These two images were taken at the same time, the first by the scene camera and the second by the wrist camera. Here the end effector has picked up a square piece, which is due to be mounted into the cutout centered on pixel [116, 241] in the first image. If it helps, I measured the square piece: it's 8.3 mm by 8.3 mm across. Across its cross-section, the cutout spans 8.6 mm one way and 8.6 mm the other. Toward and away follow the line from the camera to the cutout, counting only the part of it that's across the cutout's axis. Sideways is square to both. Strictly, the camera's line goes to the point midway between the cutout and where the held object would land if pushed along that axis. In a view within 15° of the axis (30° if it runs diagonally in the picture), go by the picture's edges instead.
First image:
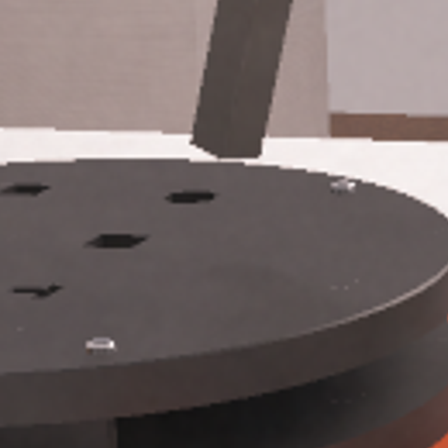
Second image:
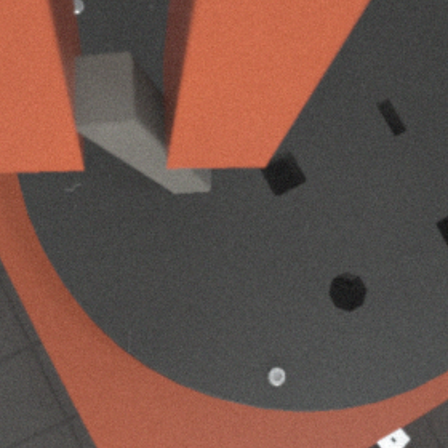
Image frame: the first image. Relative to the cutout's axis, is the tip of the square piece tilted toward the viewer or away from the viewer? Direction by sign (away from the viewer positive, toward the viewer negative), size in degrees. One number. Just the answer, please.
5
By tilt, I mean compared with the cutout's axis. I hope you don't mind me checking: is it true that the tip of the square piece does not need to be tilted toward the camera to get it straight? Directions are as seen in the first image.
No
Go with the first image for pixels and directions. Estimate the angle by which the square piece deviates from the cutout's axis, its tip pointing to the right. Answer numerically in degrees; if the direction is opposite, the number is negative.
-13
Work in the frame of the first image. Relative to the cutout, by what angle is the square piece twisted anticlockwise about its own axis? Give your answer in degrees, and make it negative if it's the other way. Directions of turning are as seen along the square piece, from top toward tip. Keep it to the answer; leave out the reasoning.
-26
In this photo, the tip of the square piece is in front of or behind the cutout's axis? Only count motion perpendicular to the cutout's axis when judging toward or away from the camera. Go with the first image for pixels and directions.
in front
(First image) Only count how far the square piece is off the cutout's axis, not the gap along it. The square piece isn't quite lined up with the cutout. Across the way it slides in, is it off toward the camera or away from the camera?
toward
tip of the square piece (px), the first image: [225, 150]
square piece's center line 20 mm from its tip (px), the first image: [250, 25]
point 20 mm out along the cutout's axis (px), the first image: [109, 118]
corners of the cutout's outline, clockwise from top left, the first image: [80, 246], [102, 233], [151, 236], [130, 249]
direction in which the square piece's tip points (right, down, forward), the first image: [-0.15, 0.92, 0.37]
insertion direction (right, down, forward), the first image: [0.07, 0.96, 0.27]
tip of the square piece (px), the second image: [190, 172]
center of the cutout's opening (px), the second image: [282, 173]
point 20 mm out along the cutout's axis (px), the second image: [300, 149]
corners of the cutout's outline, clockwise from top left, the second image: [257, 165], [289, 148], [307, 181], [275, 197]
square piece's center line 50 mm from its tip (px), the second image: [142, 128]
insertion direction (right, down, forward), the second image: [-0.02, 0.17, 0.99]
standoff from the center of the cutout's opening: 17.1 mm
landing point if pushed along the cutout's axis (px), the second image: [185, 191]
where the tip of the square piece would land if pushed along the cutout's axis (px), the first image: [229, 258]
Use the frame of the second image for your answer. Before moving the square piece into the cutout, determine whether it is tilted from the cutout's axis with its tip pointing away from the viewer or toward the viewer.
away
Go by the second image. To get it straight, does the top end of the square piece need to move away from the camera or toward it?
Away
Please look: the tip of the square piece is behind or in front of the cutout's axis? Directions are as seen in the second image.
in front
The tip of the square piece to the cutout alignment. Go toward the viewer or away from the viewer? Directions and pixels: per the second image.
away
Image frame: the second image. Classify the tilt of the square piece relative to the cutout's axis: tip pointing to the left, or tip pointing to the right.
right
